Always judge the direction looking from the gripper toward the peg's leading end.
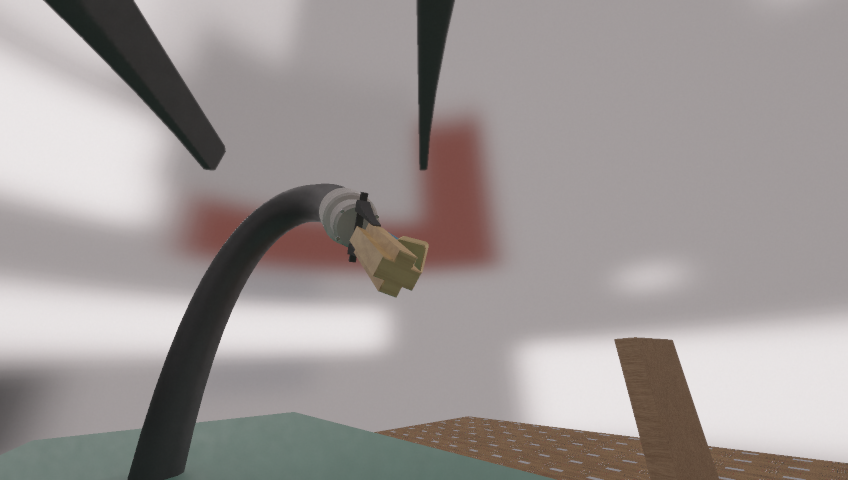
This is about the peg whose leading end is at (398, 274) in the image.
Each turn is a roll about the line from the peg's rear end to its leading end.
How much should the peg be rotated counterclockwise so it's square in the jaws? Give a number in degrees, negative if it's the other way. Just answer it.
-17

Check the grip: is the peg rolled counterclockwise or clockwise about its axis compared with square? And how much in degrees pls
Counterclockwise, 17°

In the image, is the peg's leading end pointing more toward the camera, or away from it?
Toward
